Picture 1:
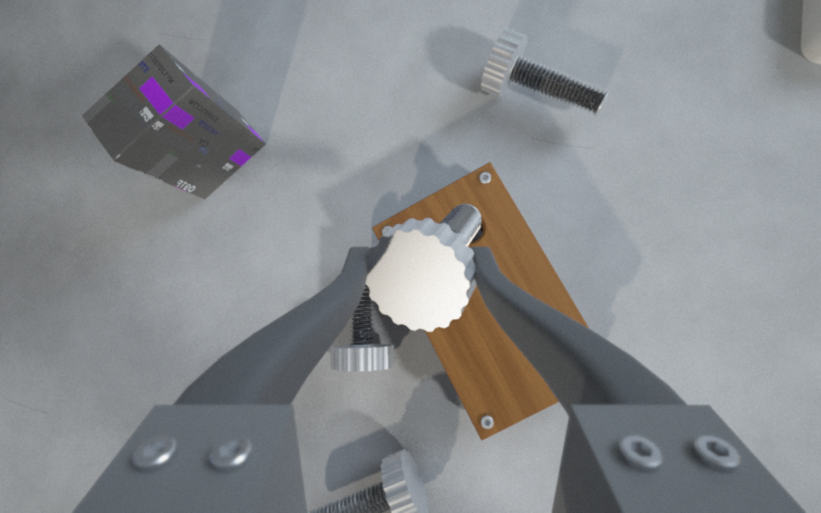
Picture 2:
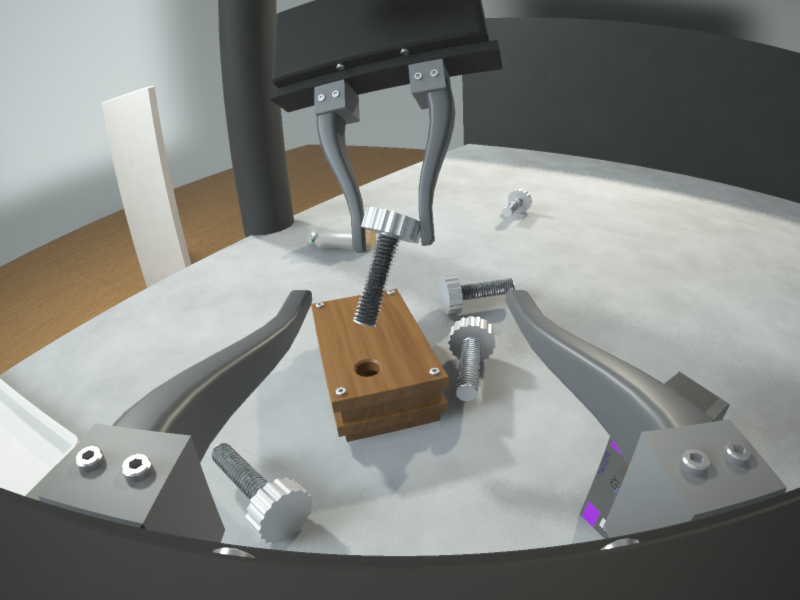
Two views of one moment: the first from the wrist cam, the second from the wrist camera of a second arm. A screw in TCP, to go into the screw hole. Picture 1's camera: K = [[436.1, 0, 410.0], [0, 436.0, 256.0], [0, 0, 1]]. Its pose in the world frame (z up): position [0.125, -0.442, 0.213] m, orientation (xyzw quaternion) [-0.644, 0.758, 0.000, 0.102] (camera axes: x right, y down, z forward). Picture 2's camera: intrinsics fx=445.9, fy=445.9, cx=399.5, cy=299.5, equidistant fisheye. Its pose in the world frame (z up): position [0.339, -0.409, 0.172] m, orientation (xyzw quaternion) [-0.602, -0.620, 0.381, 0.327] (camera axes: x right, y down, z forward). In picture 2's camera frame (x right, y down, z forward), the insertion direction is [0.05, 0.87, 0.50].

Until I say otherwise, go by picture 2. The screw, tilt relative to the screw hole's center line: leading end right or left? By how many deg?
22 degrees left
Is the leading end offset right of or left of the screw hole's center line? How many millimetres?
1 mm right
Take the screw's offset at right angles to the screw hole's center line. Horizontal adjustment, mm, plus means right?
-1 mm
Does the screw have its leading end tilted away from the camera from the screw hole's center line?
No
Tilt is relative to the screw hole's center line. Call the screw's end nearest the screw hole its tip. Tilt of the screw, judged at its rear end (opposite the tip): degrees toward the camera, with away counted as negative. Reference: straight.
-24°
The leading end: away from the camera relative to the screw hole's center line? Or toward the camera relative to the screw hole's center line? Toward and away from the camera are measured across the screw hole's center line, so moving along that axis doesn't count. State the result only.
Away
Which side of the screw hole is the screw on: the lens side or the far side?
the far side
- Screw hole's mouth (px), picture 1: (468, 227)
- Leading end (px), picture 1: (465, 218)
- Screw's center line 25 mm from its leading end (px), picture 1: (446, 243)
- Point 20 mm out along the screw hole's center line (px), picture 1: (466, 217)
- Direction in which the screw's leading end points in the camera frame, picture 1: [0.35, -0.38, 0.86]
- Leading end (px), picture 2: (364, 324)
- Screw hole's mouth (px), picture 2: (367, 367)
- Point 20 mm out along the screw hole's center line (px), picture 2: (363, 335)
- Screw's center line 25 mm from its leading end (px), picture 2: (378, 274)
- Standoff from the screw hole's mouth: 25 mm
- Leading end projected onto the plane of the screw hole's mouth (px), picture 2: (369, 365)
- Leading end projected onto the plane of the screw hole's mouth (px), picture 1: (467, 231)
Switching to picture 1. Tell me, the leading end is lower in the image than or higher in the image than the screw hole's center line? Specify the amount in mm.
2 mm lower
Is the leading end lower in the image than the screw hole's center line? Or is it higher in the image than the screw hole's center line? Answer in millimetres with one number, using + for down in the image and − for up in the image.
2
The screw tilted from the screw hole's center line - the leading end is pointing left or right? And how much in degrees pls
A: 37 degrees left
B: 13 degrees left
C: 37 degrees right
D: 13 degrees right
D
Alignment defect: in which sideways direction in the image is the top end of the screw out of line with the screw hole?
Left
